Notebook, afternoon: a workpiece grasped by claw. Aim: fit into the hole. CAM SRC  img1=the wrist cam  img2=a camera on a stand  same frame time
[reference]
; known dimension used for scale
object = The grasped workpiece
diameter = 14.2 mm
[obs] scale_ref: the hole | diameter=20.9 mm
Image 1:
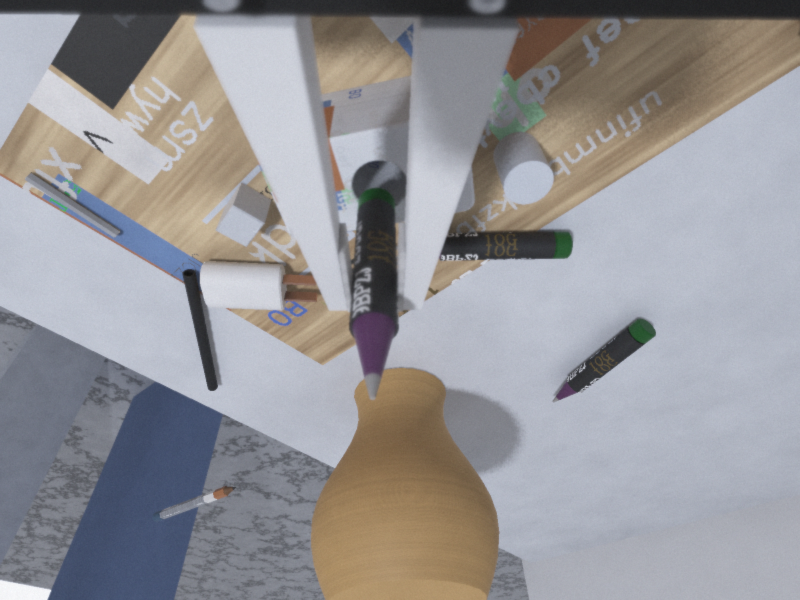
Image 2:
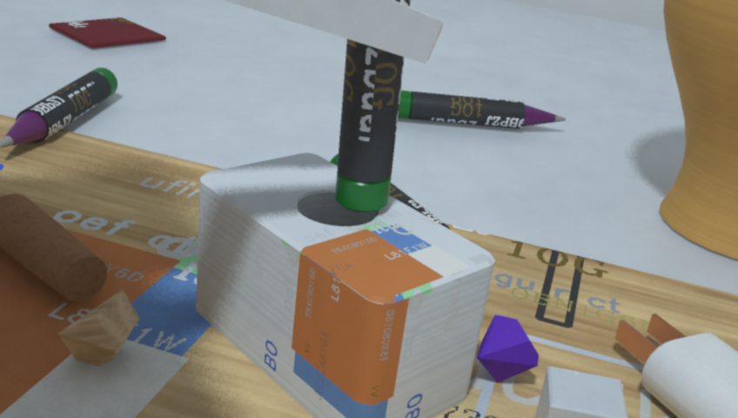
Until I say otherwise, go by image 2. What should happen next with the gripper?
Move the workpiece 6.3 mm to the left. Then push it straight in.
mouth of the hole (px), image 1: (379, 186)
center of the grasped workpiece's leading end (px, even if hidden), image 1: (376, 202)
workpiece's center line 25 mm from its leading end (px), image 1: (375, 240)
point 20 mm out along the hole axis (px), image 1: (379, 216)
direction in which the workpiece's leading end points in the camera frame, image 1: [-0.02, -0.68, 0.73]
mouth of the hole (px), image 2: (337, 207)
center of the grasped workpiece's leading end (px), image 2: (361, 201)
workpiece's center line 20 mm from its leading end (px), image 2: (368, 131)
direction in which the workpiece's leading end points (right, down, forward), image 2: [-0.09, 0.89, 0.45]
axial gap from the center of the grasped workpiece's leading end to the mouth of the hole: 1.3 mm
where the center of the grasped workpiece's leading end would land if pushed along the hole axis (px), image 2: (361, 206)
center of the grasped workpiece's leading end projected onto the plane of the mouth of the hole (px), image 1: (376, 200)
